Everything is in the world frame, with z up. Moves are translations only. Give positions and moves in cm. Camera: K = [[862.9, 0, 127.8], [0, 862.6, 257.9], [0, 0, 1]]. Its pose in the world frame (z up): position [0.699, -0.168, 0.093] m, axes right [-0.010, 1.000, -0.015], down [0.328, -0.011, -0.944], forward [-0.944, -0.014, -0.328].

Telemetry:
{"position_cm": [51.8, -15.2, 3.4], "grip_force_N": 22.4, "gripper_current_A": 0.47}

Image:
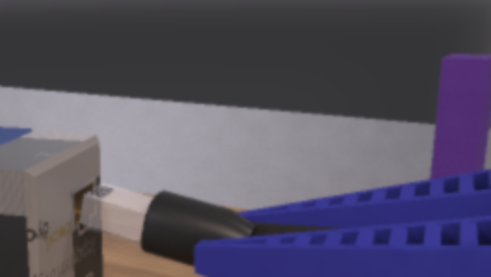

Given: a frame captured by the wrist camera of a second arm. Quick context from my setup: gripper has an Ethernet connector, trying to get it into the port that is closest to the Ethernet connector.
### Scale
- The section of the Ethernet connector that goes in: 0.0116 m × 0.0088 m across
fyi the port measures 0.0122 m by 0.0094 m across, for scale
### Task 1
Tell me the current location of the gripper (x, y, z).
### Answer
[51.8, -15.2, 3.4]
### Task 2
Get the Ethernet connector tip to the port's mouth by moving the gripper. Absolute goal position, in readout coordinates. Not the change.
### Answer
[51.8, -15.3, 3.4]
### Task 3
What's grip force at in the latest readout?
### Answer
22.4 N
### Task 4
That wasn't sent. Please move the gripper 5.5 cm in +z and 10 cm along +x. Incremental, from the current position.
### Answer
[10.0, 0.0, 5.5]
